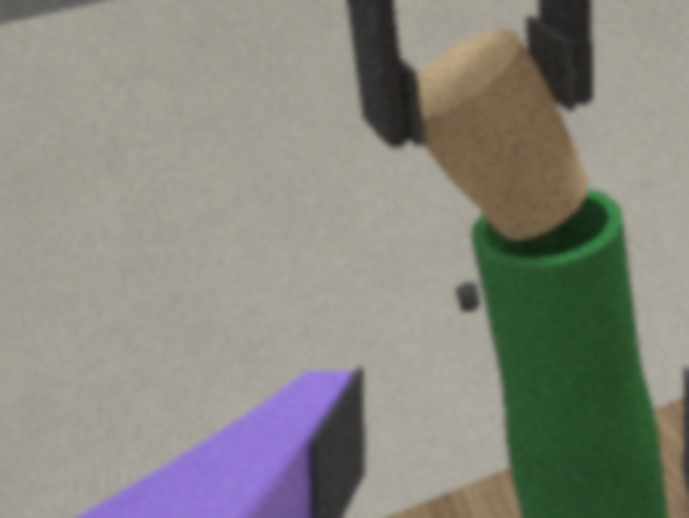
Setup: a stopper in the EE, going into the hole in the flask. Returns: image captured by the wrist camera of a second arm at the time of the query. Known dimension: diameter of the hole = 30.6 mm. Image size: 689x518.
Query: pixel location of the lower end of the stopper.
x=542, y=202
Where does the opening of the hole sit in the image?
x=546, y=223
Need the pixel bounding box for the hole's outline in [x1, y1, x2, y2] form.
[484, 192, 608, 258]
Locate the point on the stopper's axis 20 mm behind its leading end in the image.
x=501, y=139
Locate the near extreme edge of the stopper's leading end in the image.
x=548, y=229
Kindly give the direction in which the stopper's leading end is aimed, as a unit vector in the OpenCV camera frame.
[0.47, 0.74, 0.49]
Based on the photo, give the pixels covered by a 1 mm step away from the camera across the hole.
2.1
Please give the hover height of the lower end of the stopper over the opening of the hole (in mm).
6.0
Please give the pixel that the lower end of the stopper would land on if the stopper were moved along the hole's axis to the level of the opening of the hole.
x=546, y=223
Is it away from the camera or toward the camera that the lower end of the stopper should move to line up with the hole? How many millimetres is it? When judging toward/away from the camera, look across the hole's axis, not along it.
0.0 mm
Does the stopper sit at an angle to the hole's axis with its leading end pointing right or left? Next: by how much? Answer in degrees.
21° right
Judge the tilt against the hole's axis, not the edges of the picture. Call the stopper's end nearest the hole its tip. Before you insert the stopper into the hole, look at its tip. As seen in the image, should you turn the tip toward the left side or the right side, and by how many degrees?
The left side, 21 degrees
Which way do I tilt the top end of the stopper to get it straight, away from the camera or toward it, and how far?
Away from the camera, 3 degrees
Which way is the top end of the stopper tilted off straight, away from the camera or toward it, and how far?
Toward the camera, 3 degrees
